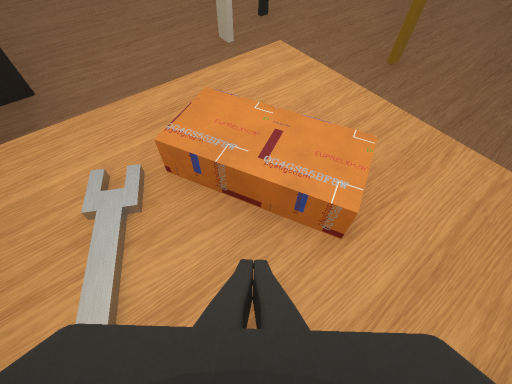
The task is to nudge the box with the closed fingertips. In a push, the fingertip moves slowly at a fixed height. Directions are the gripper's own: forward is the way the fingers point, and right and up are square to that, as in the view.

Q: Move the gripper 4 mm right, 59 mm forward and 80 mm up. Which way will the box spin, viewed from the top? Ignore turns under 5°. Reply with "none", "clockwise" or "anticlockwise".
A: none

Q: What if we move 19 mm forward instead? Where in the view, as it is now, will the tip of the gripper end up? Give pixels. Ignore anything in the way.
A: [253, 264]

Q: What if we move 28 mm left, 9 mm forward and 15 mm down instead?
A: [211, 289]
